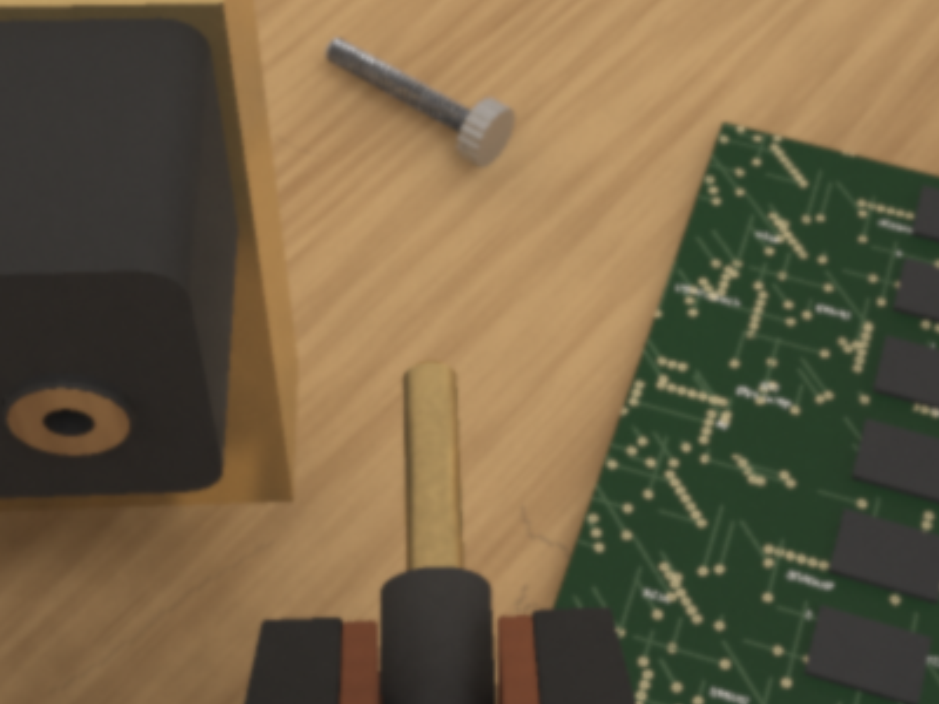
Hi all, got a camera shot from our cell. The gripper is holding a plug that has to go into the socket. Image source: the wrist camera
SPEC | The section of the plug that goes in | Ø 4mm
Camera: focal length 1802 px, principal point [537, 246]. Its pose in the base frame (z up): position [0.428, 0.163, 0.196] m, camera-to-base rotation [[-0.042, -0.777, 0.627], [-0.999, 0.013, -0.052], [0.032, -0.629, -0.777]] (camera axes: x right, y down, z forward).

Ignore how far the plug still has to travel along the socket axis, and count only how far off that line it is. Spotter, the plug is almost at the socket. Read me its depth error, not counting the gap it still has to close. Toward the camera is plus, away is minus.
+25 mm
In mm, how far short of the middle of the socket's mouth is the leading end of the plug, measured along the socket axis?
11 mm
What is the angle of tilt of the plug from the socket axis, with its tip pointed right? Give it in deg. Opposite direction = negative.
-1
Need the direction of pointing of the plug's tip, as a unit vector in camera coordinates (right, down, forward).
[-0.06, -0.80, 0.59]
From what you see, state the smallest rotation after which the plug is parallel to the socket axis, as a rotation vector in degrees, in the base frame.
[0, 2, 0]
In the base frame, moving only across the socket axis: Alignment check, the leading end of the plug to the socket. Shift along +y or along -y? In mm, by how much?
31 mm +y
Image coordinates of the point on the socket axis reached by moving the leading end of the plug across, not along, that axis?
[55, 529]
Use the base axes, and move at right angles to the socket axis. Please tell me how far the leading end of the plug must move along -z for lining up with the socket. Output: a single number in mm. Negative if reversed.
21
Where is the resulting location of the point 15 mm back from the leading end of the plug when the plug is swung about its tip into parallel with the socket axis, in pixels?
[433, 547]
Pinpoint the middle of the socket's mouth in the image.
[68, 422]
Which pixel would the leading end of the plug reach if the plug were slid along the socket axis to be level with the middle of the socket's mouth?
[427, 259]
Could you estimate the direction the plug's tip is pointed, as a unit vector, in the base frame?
[1.00, 0.02, 0.04]
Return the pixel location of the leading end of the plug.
[429, 370]
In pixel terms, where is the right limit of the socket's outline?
[95, 423]
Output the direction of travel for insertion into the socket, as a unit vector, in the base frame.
[1.00, 0.01, 0.00]
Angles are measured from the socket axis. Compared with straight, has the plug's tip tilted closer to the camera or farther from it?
Closer to the camera.
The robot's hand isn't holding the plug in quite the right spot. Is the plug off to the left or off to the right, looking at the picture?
It's off to the right.
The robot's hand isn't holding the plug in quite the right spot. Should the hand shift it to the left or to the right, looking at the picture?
It should shift it to the left.
